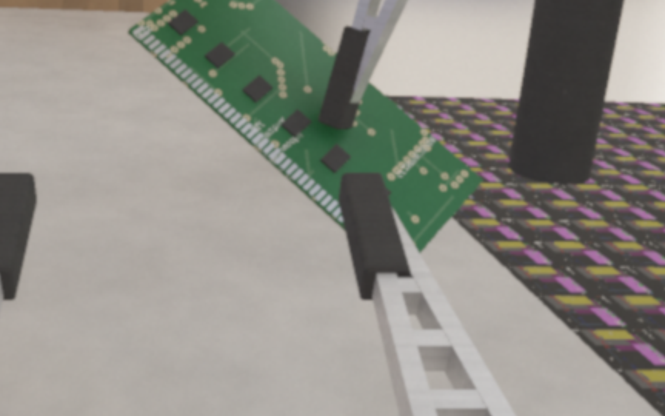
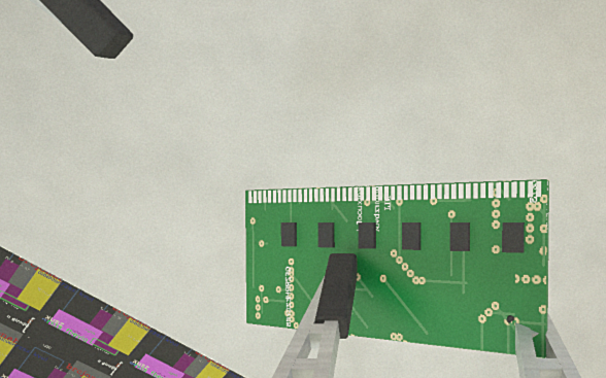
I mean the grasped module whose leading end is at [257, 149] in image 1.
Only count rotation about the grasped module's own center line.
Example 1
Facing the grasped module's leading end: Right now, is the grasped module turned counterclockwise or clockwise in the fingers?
Clockwise
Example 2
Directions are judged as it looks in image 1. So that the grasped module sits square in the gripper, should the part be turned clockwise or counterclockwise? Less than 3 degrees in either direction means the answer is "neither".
Counterclockwise
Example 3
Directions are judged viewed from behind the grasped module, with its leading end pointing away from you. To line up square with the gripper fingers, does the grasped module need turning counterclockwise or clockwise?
Clockwise
